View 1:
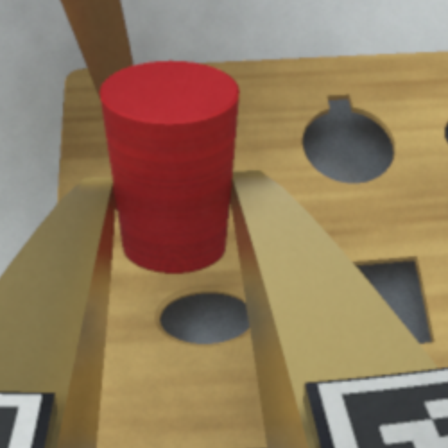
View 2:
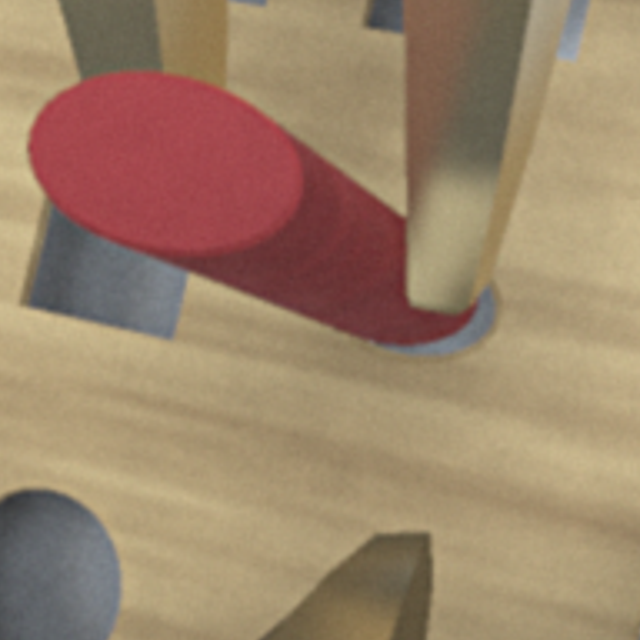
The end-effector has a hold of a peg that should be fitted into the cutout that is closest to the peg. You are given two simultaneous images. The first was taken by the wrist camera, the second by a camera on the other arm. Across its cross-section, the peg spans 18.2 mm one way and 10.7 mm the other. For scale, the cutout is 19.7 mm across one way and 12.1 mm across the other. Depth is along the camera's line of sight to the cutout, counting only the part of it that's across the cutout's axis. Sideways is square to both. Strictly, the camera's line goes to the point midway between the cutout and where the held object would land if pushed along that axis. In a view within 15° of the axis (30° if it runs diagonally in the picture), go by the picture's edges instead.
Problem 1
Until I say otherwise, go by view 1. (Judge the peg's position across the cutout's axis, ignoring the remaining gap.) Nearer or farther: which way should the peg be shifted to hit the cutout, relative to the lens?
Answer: Nearer

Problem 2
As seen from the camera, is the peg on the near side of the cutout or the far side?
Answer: far

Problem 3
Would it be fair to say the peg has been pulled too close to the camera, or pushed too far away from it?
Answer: pushed

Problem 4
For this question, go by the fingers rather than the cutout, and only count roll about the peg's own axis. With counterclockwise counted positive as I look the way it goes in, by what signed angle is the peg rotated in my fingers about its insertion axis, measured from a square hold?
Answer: -3°

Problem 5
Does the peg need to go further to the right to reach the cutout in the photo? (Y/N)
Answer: Y

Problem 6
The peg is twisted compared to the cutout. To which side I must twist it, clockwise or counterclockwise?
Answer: Counterclockwise
